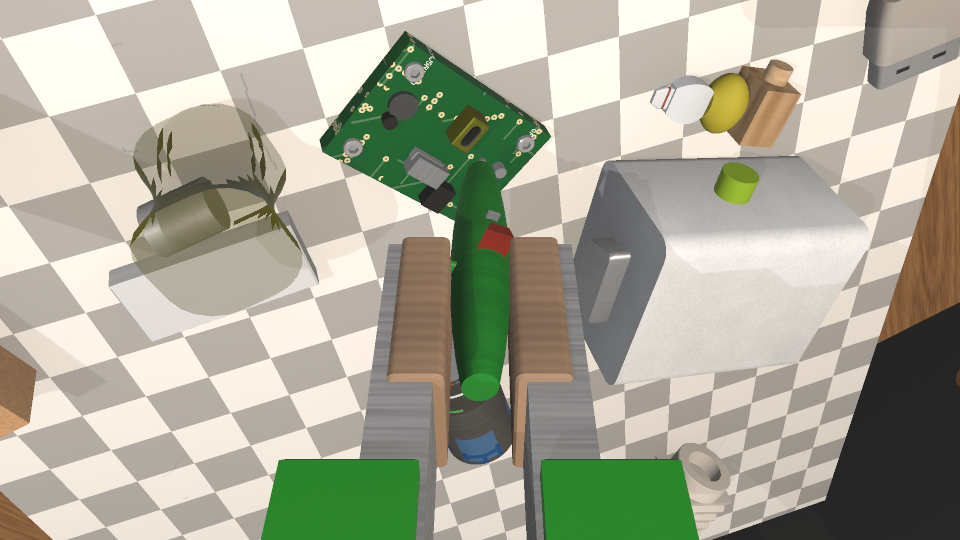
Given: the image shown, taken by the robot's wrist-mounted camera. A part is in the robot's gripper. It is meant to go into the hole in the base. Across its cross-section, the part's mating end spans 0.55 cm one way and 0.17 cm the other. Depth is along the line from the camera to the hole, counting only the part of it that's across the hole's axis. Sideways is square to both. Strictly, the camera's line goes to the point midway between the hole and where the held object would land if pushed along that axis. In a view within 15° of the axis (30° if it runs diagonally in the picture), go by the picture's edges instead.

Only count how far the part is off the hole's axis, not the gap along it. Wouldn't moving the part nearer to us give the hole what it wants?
Yes
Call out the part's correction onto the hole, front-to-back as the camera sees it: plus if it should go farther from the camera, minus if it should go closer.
-2.1 mm
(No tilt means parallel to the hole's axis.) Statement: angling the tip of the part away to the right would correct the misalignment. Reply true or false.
false
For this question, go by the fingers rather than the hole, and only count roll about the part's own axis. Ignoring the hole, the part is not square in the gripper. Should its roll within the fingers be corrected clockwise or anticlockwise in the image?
Anticlockwise
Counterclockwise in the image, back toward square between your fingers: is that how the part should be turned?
Yes
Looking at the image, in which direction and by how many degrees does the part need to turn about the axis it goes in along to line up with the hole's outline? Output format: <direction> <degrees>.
clockwise 20.1
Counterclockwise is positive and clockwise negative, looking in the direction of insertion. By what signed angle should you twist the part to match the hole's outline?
-20.1°
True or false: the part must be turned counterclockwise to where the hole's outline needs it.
False
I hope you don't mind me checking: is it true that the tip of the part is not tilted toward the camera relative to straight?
Yes
